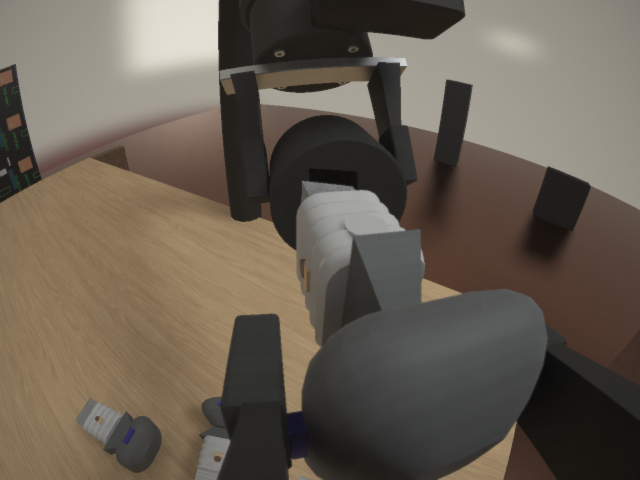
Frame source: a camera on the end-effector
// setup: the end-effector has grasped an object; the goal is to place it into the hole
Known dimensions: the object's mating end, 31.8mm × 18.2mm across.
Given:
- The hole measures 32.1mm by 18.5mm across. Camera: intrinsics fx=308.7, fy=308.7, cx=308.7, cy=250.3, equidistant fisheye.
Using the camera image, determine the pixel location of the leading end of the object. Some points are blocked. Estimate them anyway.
(325, 217)

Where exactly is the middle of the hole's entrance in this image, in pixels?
(335, 203)

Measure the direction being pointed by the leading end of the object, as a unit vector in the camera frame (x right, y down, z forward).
[-0.21, -0.58, 0.79]

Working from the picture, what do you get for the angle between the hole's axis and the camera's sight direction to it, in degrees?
30.1

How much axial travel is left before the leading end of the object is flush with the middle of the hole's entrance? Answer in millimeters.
9 mm

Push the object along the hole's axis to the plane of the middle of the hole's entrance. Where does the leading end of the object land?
(321, 205)

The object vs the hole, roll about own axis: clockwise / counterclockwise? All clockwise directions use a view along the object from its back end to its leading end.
Clockwise

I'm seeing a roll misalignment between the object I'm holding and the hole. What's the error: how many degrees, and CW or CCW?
5.5° CW

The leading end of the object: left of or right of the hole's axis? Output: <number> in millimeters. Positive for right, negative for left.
-5

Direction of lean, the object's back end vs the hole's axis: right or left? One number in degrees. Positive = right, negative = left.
5.0
